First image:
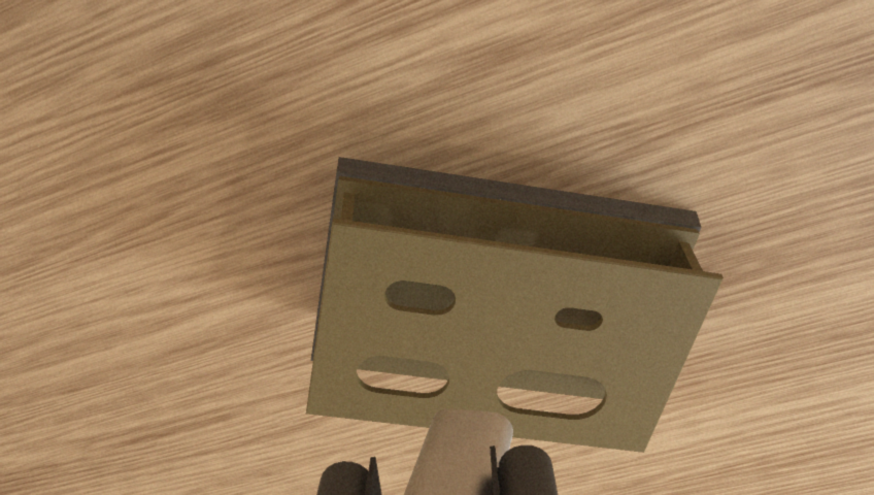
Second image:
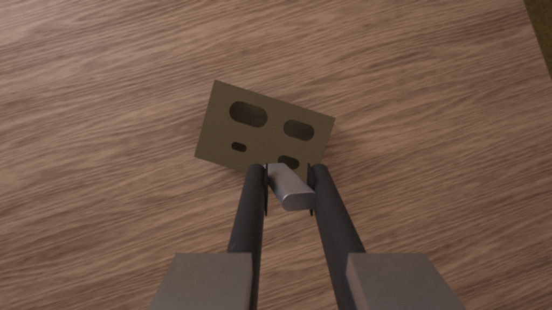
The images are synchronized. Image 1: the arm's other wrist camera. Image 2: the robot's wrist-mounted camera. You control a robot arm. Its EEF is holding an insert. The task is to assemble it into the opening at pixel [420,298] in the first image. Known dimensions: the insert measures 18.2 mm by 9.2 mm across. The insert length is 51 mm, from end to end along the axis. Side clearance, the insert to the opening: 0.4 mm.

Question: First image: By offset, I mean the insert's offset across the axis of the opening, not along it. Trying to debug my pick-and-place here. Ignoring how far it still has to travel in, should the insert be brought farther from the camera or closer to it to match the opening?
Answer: Closer

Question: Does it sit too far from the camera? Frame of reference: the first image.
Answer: Yes.

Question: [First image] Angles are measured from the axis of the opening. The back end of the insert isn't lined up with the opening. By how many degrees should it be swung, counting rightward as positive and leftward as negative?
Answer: +15°

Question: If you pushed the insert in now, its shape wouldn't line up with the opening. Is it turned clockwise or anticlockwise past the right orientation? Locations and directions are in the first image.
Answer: It's turned anticlockwise past it.

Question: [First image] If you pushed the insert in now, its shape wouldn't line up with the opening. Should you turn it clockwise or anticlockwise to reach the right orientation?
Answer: Turn it clockwise.

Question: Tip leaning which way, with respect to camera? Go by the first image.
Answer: Away from the camera.

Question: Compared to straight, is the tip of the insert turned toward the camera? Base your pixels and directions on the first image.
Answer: No

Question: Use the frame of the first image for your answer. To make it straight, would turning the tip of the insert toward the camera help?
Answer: Yes

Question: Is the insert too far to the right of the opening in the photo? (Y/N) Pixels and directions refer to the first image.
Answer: Y
